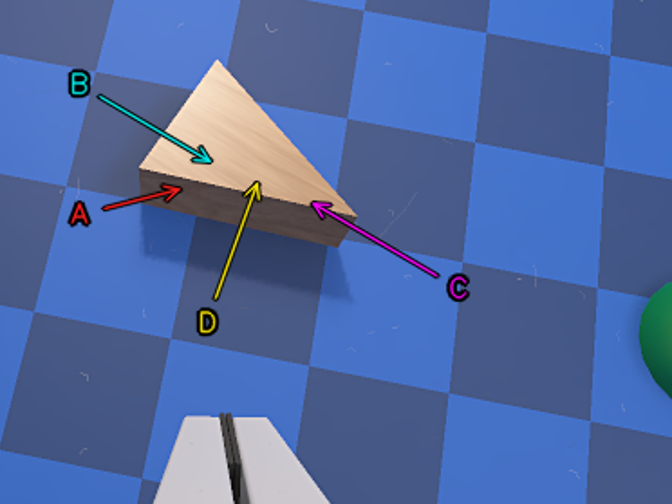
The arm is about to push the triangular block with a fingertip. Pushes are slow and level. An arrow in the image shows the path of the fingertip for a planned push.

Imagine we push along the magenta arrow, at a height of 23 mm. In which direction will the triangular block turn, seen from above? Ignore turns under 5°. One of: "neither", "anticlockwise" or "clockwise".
neither
